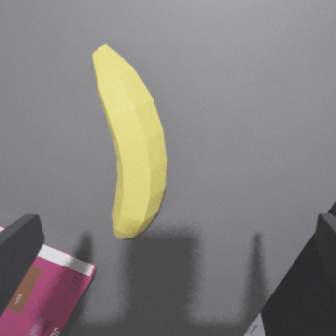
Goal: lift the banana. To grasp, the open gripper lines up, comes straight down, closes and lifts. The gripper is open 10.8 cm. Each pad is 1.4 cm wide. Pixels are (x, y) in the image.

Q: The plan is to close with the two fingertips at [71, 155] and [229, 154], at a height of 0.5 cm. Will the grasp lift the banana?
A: Yes
